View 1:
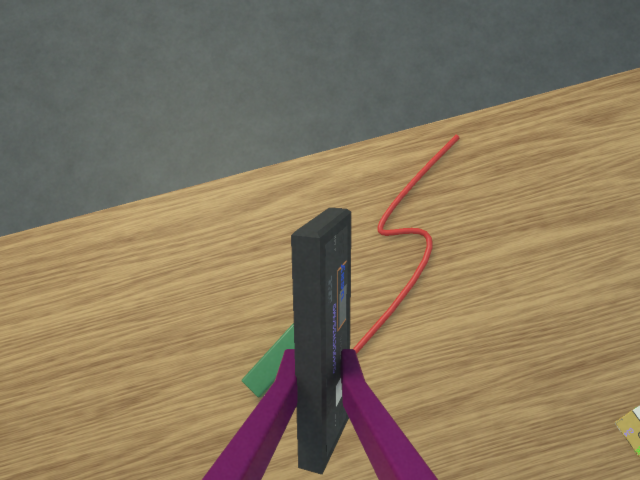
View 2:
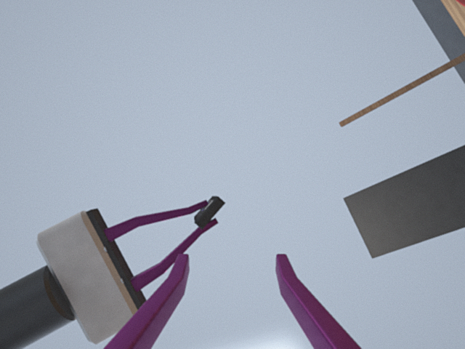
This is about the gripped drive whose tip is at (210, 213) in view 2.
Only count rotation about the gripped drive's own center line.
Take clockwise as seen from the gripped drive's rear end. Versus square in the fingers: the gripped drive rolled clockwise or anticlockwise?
Clockwise
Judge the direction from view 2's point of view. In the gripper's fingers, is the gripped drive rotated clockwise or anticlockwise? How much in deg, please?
Anticlockwise, 20°
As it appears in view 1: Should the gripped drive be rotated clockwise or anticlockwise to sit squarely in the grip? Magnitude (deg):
Anticlockwise, 20°
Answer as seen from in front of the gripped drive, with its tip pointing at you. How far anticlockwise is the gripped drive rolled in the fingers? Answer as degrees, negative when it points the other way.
20
